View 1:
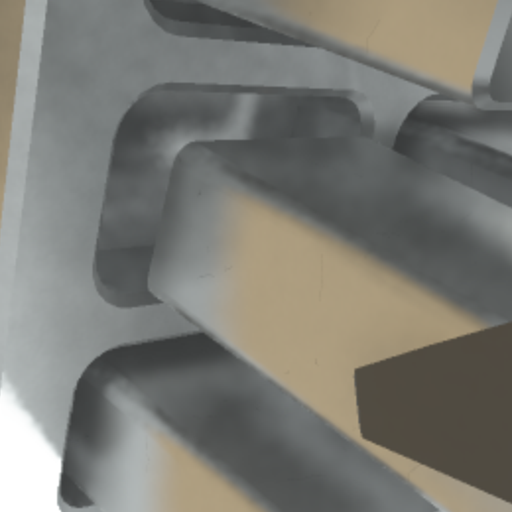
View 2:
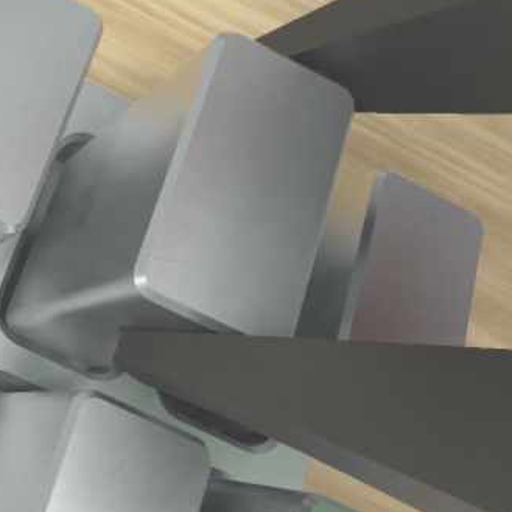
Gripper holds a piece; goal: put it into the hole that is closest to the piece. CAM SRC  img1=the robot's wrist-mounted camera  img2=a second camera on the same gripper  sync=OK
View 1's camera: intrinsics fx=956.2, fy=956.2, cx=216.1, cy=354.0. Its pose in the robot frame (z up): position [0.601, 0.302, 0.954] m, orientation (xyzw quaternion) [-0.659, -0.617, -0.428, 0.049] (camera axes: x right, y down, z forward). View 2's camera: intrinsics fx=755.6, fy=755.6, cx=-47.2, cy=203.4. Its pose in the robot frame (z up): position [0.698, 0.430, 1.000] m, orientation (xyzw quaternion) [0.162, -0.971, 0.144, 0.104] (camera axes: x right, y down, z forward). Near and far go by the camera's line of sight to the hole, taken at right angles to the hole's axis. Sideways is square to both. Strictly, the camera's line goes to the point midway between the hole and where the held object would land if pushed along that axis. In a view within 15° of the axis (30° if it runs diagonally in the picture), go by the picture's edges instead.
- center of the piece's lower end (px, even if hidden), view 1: [261, 209]
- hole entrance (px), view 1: [245, 195]
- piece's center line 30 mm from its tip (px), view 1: [434, 313]
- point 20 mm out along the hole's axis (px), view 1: [352, 255]
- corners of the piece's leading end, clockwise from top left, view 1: [177, 146], [364, 140], [327, 259], [146, 287]
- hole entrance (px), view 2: [92, 251]
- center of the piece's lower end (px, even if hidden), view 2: [83, 258]
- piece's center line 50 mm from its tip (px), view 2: [225, 196]
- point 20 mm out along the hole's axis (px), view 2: [142, 229]
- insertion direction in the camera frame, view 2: [-0.25, 0.25, 0.94]
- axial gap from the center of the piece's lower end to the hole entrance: 1 mm
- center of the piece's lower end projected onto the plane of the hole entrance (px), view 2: [81, 259]
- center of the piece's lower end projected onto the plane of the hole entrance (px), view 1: [255, 206]
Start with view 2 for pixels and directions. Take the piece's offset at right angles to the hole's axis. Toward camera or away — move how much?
3 mm away from the camera.
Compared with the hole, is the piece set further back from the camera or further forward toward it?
Further forward
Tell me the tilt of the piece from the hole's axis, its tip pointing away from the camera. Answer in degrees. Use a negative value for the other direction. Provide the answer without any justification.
3
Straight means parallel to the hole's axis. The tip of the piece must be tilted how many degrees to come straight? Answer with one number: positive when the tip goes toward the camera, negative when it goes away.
+3°
